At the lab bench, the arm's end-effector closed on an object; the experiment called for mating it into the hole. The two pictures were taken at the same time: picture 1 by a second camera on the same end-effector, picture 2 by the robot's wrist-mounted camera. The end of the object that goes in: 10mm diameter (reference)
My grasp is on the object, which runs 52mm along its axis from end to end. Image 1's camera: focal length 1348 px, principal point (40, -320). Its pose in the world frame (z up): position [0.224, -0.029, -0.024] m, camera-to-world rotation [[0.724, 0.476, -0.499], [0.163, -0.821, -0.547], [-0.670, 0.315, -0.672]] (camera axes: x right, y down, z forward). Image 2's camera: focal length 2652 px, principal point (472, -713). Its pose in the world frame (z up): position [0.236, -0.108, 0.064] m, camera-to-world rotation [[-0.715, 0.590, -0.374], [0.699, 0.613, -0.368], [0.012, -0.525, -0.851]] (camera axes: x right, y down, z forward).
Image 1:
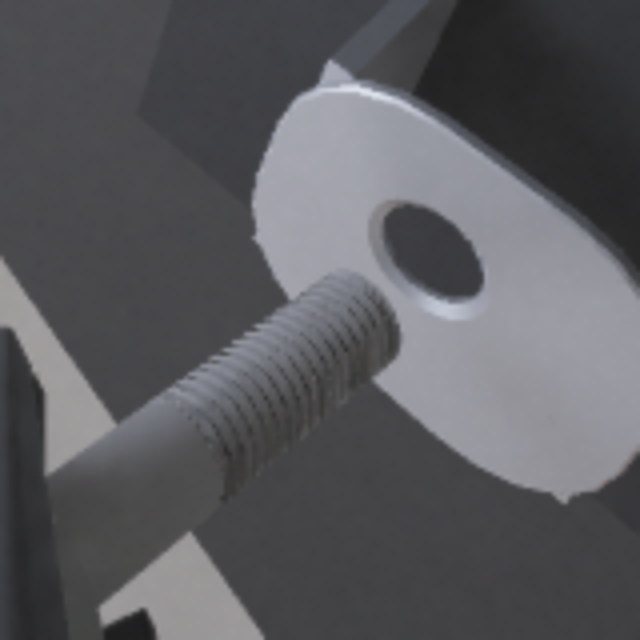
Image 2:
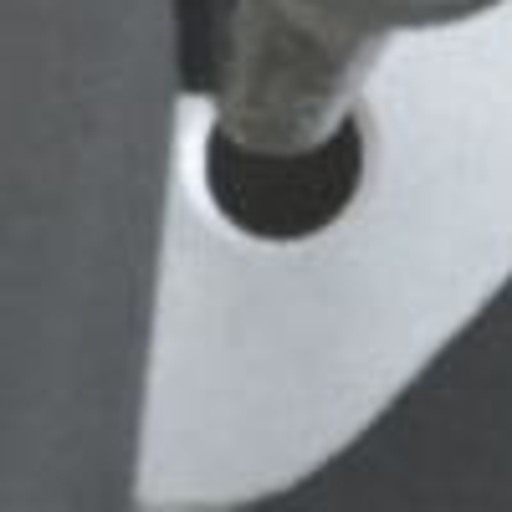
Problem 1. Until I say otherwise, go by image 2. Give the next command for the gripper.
Swing the object's tail end 11° to the left, pivoting on its tip. Move the object 2.3 mm toward the bottom of the picture. Then slide it straight in.

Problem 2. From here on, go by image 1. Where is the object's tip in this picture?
(361, 316)

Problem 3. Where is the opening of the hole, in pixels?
(427, 259)

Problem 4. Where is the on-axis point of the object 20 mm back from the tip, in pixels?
(232, 416)

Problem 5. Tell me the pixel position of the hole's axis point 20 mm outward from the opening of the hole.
(325, 388)

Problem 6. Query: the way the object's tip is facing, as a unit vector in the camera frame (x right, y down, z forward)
[0.74, -0.13, 0.66]

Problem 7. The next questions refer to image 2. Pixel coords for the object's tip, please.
(276, 82)

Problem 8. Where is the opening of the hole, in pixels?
(282, 154)

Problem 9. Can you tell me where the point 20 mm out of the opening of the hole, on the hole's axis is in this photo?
(267, 76)

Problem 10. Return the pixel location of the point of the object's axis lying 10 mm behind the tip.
(299, 40)

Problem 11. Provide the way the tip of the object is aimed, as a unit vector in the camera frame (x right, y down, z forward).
[-0.20, 0.52, 0.83]

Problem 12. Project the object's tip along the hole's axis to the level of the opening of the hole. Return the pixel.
(284, 120)

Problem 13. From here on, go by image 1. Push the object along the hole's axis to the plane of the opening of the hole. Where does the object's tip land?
(408, 257)

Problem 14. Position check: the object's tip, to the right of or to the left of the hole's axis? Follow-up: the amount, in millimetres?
1.5 mm left

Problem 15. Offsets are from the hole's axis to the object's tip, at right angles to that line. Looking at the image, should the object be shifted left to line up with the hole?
No
